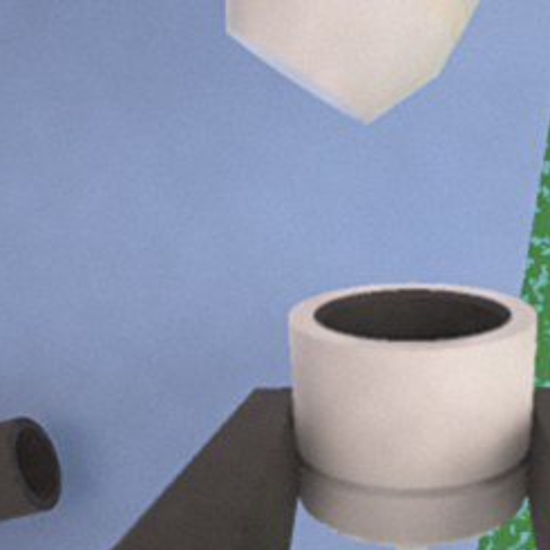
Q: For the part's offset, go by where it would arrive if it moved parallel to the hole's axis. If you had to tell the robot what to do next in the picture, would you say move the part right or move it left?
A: I'd say move it right.
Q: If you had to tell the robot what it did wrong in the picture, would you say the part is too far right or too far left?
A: I'd say it's too far left.
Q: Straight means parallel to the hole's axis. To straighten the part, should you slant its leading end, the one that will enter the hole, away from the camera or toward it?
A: away
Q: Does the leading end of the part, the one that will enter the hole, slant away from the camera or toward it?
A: toward
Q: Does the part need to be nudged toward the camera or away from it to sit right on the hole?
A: Away from it
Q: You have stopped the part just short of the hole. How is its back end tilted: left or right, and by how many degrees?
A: Right, 32°
